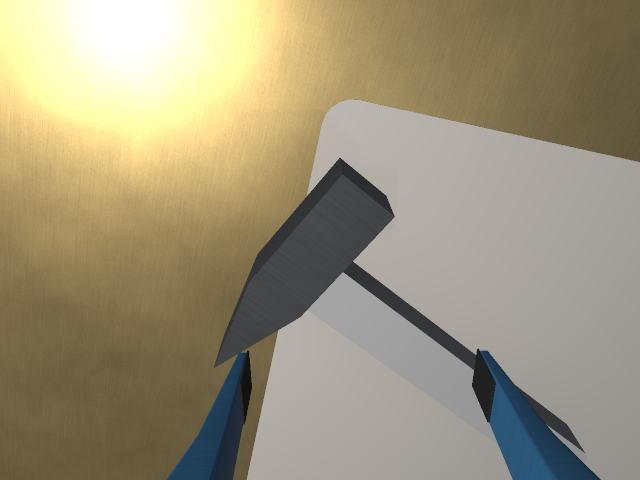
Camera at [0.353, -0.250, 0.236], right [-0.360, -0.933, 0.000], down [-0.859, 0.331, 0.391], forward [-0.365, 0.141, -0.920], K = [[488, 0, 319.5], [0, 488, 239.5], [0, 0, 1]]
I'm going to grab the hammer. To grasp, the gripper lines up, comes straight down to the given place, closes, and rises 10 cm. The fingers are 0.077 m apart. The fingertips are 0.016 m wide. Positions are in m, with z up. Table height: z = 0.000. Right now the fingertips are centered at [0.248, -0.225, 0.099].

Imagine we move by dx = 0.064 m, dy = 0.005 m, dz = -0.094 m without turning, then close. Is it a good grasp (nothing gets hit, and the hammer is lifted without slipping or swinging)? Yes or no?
No

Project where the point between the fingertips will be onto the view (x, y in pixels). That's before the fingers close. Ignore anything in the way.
[293, 143]

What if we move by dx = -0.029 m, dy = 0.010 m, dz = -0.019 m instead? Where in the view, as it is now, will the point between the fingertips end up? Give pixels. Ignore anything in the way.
[358, 400]

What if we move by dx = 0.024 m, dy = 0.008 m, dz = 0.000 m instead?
[315, 318]

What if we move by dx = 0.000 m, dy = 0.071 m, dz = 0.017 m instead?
[164, 463]

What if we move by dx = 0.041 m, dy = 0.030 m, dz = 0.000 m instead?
[233, 299]
